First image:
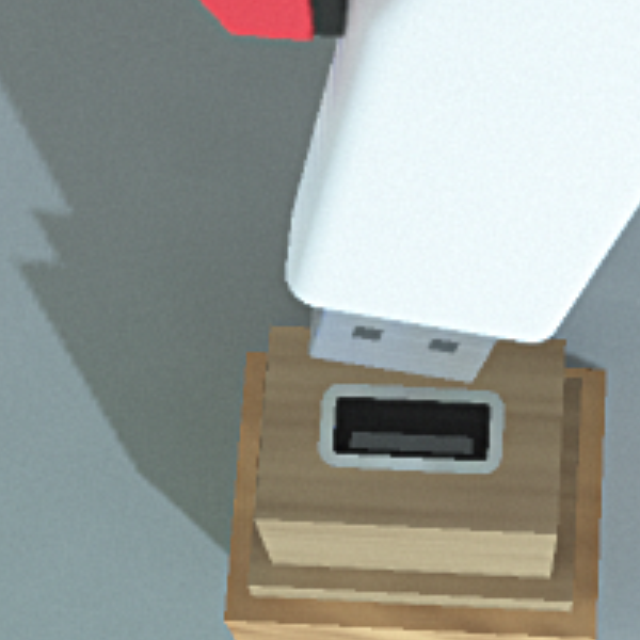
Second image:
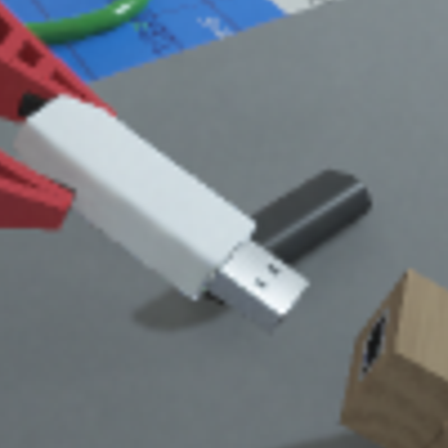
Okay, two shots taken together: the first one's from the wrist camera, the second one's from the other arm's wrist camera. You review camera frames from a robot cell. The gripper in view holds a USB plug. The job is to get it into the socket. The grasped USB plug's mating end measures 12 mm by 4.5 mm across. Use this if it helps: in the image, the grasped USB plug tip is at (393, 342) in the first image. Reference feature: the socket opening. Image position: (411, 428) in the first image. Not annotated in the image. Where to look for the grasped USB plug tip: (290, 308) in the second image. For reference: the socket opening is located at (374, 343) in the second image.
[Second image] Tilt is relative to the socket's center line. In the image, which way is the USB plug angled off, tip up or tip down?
Tip down
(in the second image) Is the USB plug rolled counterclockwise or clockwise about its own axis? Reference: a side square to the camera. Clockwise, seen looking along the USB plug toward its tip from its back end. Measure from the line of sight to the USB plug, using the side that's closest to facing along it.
clockwise
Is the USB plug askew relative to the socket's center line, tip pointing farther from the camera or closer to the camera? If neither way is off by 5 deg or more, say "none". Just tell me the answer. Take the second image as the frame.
closer
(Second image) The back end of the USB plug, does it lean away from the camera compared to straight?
Yes
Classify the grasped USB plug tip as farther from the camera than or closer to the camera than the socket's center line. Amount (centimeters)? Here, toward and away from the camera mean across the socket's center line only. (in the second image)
0.00 cm
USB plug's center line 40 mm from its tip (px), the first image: (535, 26)
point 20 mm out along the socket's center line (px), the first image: (401, 327)
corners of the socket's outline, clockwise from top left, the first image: (336, 395), (491, 403), (488, 461), (331, 454)
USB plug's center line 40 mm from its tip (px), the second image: (81, 153)
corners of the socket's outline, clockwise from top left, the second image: (386, 311), (378, 355), (362, 377), (370, 332)
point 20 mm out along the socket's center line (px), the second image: (262, 279)
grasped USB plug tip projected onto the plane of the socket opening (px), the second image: (369, 353)
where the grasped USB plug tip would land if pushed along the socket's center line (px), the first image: (401, 411)
